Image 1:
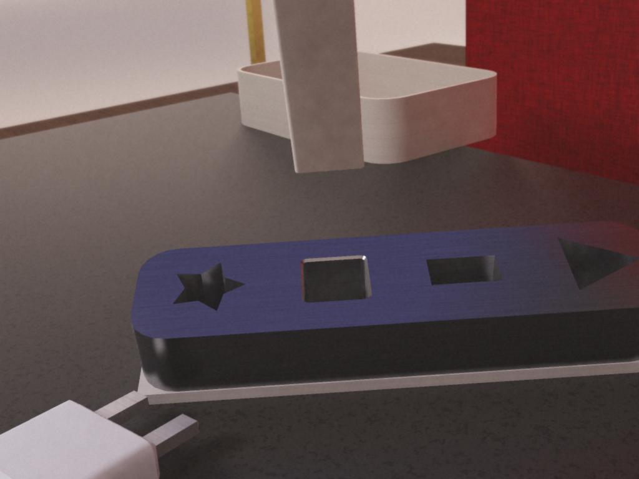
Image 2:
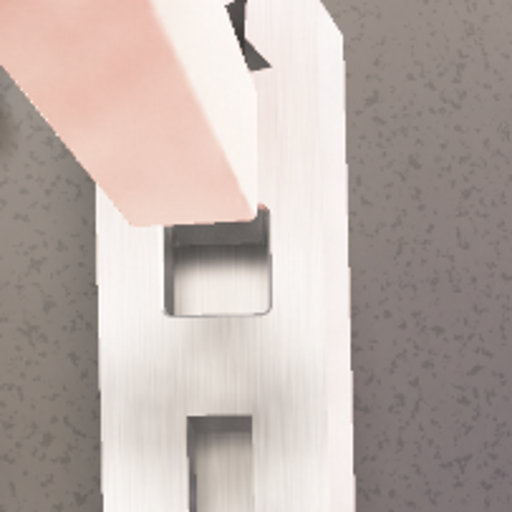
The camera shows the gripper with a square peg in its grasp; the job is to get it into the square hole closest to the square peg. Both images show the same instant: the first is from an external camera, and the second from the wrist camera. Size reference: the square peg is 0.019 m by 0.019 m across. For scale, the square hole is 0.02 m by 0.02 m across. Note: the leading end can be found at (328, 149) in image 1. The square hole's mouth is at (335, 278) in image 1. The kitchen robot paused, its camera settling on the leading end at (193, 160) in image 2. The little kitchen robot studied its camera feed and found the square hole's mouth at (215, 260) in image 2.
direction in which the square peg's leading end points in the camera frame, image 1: [0.08, 0.68, 0.72]
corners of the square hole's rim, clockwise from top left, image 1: (302, 260), (364, 256), (369, 297), (304, 301)
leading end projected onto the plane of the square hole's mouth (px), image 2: (213, 261)
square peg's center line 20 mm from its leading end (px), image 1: (323, 91)
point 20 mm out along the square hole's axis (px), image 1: (332, 227)
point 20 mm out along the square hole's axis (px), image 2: (208, 224)
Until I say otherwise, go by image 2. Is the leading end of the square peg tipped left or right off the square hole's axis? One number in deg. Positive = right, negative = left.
9
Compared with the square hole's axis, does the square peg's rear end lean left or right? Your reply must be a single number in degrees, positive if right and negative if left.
-9
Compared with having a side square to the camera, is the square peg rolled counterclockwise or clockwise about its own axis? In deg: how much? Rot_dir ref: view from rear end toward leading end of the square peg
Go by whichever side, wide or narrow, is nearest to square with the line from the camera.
29 deg clockwise
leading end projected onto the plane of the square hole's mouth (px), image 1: (335, 279)
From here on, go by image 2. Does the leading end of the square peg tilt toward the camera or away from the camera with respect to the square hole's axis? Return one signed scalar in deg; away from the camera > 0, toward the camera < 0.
-4
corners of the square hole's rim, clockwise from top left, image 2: (161, 209), (266, 206), (269, 311), (164, 314)
